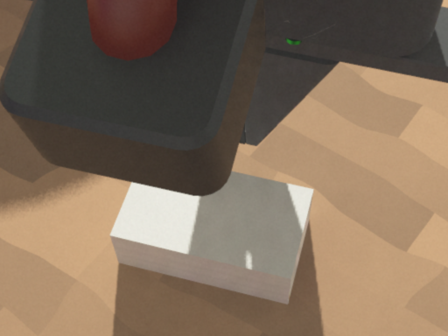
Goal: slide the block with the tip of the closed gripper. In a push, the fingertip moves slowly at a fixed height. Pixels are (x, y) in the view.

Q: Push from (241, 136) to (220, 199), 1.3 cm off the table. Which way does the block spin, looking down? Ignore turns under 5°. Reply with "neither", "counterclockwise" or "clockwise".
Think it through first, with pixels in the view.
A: In the view, it goes mostly down.
The center of mass is at (214, 226). Projected to the push's height, it's at (214, 220).
The push's line passes through the center of mass.
Pushing down, through the center of mass, slides it with almost no turn.
Answer: neither
